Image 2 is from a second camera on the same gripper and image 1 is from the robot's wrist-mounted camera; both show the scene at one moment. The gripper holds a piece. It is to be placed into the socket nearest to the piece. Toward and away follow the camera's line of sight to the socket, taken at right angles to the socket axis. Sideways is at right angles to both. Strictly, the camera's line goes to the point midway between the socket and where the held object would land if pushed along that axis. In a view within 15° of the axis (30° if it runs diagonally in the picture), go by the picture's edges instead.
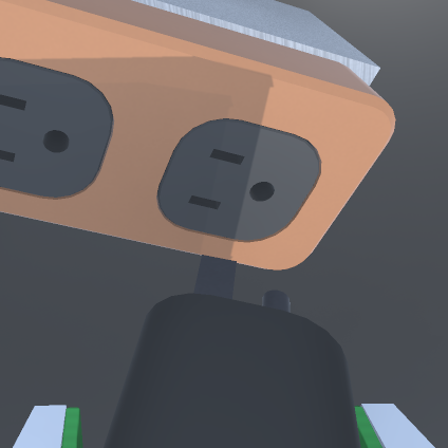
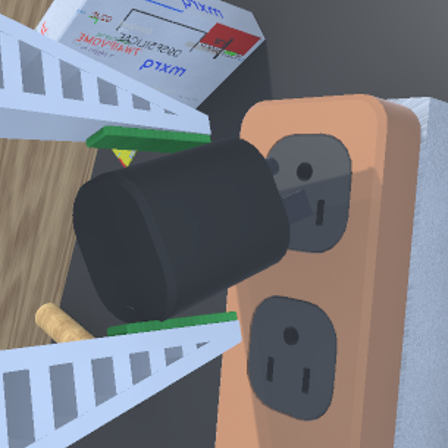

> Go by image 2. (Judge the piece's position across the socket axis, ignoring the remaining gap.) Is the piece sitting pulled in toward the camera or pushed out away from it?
Pulled in toward the camera, 9 mm.
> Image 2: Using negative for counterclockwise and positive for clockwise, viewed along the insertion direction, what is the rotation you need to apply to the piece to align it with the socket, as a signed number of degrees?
+17°
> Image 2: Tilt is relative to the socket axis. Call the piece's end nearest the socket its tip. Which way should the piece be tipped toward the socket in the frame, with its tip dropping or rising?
dropping
